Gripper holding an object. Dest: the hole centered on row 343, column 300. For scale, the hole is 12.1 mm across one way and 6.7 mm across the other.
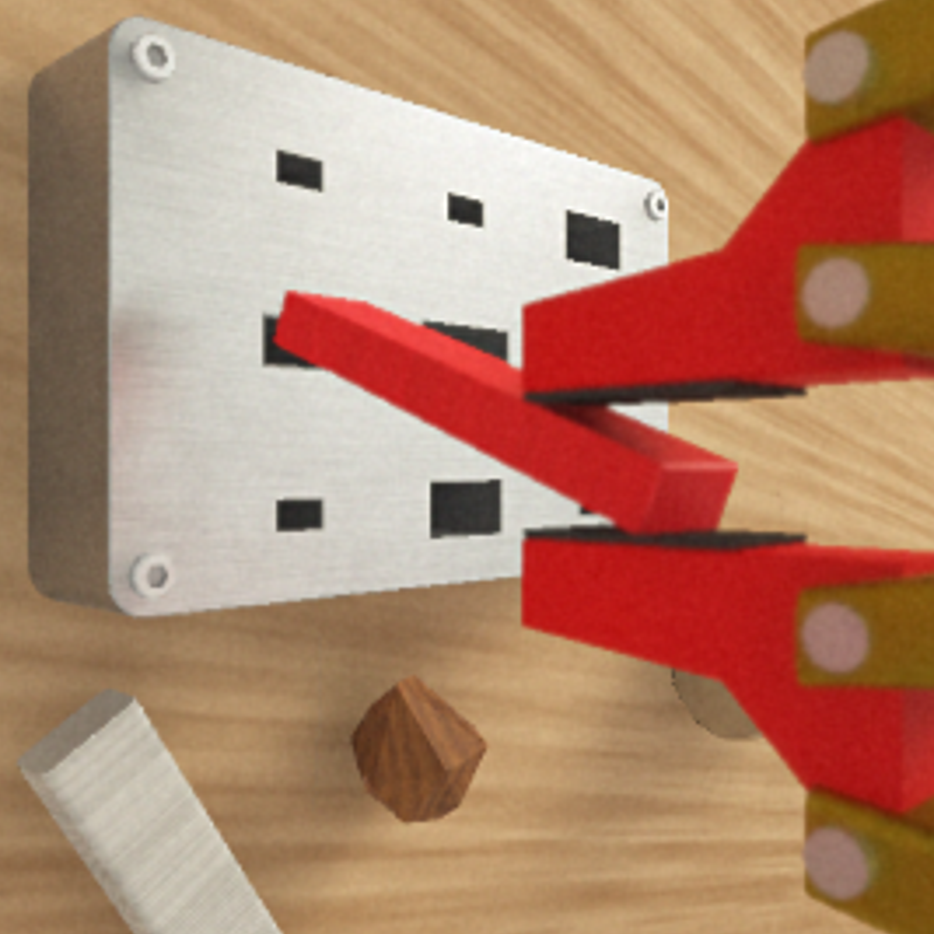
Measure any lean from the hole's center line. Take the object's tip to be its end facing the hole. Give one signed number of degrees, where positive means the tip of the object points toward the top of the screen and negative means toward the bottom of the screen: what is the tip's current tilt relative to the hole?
21
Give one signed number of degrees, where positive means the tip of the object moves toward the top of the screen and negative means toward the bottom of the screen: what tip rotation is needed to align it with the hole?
-21
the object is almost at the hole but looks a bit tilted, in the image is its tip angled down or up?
its tip is angled up.
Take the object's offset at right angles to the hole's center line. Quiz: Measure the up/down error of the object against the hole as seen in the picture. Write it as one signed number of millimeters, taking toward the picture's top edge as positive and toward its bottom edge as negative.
+2.6 mm
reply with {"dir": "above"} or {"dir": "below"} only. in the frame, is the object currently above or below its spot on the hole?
{"dir": "above"}
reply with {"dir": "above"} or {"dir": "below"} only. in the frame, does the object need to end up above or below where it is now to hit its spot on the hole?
{"dir": "below"}
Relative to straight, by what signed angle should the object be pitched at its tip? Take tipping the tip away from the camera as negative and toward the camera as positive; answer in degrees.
+5°
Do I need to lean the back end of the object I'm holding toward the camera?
No.
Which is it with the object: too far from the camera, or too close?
Too close to the camera, 13.5 mm.
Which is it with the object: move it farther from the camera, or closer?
Move it farther from the camera, 13.5 mm.
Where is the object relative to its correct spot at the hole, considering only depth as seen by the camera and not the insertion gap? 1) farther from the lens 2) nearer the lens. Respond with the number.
2
